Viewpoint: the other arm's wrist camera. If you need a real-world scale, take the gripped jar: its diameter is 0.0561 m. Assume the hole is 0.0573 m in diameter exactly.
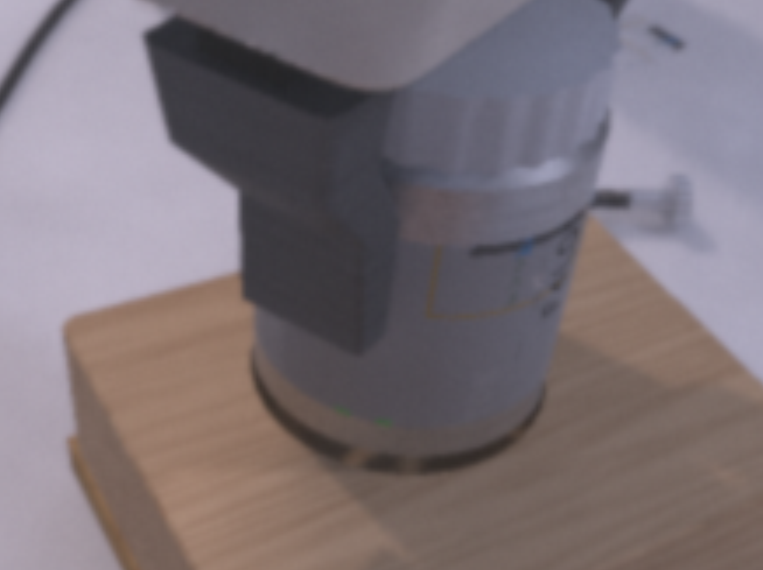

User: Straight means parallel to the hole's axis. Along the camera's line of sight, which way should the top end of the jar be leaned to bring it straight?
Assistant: Toward the camera
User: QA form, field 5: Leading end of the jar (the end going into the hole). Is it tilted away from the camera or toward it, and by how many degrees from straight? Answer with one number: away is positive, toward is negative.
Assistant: -2°
